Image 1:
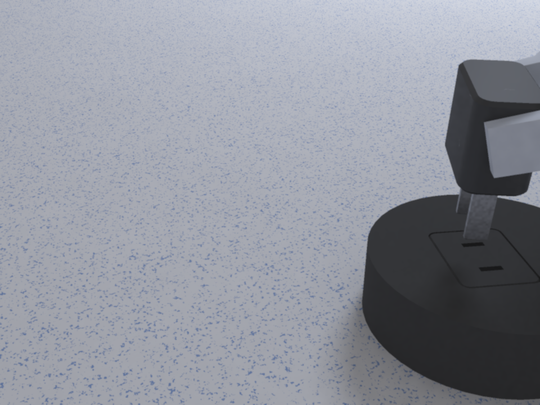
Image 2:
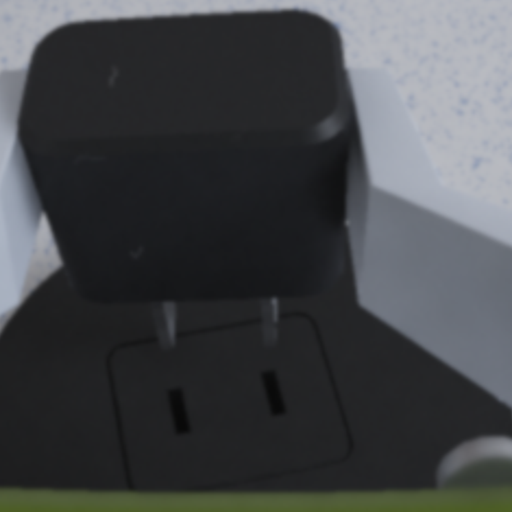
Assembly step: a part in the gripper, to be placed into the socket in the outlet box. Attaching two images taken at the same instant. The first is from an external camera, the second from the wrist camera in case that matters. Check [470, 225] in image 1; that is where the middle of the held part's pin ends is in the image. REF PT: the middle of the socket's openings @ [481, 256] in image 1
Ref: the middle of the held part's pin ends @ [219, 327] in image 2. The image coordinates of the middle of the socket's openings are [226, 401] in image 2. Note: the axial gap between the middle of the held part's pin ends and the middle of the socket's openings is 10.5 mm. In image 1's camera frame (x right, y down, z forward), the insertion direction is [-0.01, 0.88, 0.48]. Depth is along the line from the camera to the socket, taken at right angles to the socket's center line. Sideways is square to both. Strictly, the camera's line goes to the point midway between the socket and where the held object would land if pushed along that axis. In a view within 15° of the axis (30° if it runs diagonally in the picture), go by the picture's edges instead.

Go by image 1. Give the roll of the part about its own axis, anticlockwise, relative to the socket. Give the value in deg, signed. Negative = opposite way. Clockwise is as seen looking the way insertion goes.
-12
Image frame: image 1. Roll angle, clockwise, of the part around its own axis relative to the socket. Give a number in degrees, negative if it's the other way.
12
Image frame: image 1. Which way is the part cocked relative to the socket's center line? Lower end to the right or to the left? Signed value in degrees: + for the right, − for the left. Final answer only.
-2
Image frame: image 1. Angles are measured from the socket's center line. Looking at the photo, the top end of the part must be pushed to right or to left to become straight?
left
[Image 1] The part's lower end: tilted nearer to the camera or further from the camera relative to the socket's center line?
further
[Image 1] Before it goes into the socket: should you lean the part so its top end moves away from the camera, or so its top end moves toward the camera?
away
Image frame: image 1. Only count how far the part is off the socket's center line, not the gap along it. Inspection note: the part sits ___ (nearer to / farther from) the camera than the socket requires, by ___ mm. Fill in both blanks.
Nearer to, 2.1 mm
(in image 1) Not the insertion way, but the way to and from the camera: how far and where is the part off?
2.1 mm too close to the camera
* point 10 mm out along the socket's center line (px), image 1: [487, 226]
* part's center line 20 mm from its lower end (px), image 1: [484, 164]
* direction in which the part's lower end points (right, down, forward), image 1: [-0.01, 0.84, 0.54]
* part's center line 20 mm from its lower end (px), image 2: [204, 230]
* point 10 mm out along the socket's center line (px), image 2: [225, 363]
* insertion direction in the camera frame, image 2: [0.00, 0.62, 0.78]
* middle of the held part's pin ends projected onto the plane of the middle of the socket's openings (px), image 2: [220, 369]
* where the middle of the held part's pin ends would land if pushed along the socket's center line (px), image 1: [465, 256]
